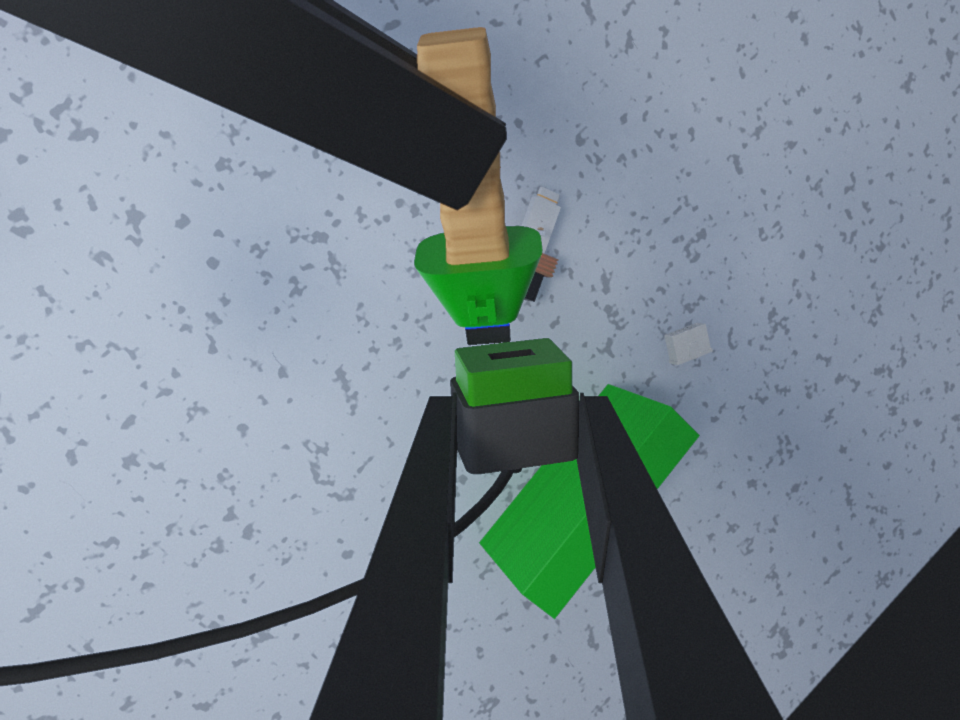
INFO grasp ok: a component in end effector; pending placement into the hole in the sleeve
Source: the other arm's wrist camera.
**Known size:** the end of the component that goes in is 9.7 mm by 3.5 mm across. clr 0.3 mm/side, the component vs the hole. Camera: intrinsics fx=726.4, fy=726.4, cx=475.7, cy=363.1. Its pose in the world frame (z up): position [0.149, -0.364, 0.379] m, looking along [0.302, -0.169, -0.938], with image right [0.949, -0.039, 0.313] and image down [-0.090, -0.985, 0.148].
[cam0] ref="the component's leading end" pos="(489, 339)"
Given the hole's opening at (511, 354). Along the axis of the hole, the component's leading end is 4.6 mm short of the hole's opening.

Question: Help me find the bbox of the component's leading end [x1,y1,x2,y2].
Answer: [468, 333, 509, 345]
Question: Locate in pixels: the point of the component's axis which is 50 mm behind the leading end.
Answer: (461, 113)
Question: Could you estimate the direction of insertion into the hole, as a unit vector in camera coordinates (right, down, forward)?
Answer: [0.05, 0.93, 0.36]
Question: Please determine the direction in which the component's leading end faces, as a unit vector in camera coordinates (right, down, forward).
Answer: [0.11, 0.81, 0.57]
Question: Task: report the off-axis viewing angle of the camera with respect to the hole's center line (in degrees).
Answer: 70°
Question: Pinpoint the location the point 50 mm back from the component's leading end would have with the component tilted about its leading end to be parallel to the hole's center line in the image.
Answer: (479, 102)
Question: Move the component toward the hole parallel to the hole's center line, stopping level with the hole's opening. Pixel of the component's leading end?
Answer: (490, 358)
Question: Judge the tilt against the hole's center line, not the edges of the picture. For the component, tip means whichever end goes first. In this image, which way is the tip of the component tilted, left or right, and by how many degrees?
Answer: Right, 4 degrees
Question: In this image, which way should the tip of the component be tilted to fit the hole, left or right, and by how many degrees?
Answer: Left, 4 degrees
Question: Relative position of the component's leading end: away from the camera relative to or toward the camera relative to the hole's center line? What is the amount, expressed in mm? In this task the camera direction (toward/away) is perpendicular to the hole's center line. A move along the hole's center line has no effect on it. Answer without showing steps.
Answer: toward, 2.4 mm
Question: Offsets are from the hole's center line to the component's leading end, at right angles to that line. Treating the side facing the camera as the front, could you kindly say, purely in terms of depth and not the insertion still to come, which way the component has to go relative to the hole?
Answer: Toward the back
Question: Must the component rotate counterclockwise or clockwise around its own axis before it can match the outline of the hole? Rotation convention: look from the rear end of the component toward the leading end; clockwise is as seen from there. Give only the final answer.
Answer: counterclockwise
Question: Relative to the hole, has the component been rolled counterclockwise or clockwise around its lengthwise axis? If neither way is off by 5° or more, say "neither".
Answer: clockwise
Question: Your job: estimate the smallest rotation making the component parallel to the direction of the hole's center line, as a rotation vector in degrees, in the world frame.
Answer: [-12, 1, -8]
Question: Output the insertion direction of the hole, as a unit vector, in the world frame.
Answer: [0.07, -0.98, -0.18]
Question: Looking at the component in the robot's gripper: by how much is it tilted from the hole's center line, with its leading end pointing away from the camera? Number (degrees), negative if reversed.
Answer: 14
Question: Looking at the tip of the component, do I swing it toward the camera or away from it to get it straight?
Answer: Toward
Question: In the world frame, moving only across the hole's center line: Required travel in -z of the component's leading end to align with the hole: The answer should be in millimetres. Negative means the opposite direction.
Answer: 0.6
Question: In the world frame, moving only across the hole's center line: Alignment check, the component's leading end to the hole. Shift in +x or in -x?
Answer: +x
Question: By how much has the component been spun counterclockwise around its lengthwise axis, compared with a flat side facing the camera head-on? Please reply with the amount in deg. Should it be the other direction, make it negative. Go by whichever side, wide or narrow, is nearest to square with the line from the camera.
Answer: -4
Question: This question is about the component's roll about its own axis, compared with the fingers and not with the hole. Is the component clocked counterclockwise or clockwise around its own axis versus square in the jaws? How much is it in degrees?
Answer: clockwise, 13°
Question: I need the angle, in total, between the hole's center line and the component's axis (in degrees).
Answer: 15°
